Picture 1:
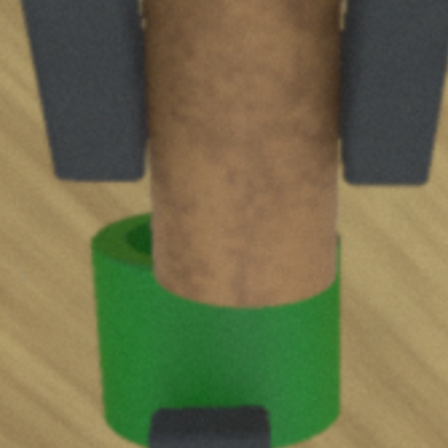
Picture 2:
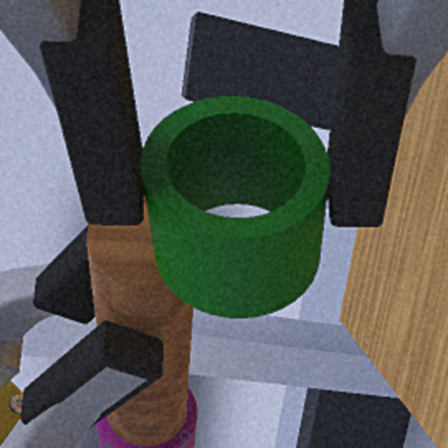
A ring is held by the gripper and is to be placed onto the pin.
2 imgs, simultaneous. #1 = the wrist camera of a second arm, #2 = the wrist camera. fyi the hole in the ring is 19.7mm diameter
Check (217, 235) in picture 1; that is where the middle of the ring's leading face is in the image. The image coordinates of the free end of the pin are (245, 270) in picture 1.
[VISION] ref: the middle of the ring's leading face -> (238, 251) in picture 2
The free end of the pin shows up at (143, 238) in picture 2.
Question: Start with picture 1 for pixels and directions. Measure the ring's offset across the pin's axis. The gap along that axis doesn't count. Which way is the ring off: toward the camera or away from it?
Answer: Away from the camera, 15 mm.

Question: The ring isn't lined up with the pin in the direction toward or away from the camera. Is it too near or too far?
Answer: Too far
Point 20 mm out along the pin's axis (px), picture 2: (141, 151)
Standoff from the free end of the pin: 2 mm
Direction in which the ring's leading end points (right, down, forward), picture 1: [0.03, -0.92, -0.40]
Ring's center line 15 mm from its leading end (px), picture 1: (222, 366)
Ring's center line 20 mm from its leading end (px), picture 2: (236, 163)

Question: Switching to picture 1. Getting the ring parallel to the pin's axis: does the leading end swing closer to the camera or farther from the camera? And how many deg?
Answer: Closer, 5.6°
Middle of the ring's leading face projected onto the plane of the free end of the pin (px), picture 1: (216, 215)
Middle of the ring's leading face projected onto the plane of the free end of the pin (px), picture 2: (237, 259)
